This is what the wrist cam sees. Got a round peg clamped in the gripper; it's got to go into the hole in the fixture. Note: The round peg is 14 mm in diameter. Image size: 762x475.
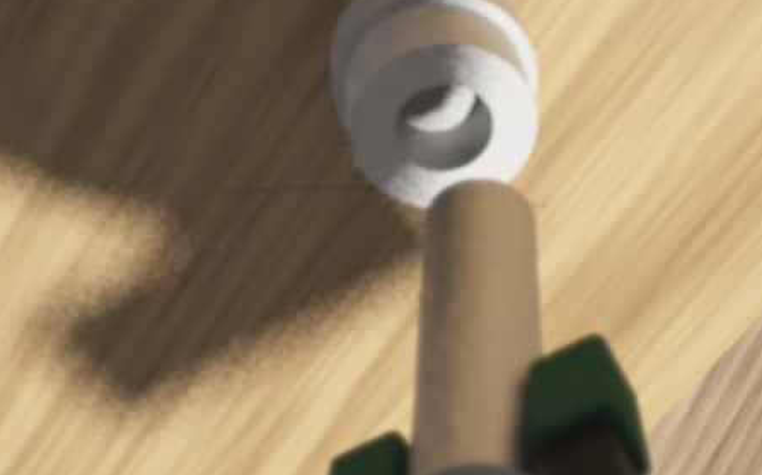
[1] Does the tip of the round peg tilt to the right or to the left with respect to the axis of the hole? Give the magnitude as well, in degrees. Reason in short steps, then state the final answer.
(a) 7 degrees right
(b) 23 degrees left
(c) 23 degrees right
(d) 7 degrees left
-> Tip at (480, 224)
30 mm back along its center line: (479, 384)
If it were straight, that would be at (512, 379)
The difference has a component of 33.5 px to the left
At about 9.29 px/mm, that's 33.5 / 9.29 = 3.6 mm
Its rear end leans asin(3.6 / 30) = 7° that way, so its tip points to the right
Answer: a
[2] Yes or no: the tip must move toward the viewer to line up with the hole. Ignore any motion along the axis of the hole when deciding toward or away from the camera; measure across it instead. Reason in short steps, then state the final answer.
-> Tip at (480, 224), hole at (444, 129)
Gap along the axis ≈ 31.0 mm
Pushed straight in, it lands at (454, 103)
Its miss has a component of 22.7 px toward the viewer
Scale that way ≈ 6.01 px/mm
Offset = 22.7 / 6.01 = 3.8 mm
Answer: No
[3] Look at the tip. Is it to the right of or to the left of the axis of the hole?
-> Right
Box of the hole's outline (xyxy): [393, 84, 493, 171]
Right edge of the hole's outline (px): (493, 119)
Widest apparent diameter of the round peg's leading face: 111 px
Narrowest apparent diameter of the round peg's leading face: 90 px
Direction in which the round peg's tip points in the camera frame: [-0.01, -0.60, 0.80]
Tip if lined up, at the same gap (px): (467, 251)
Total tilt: 7 degrees
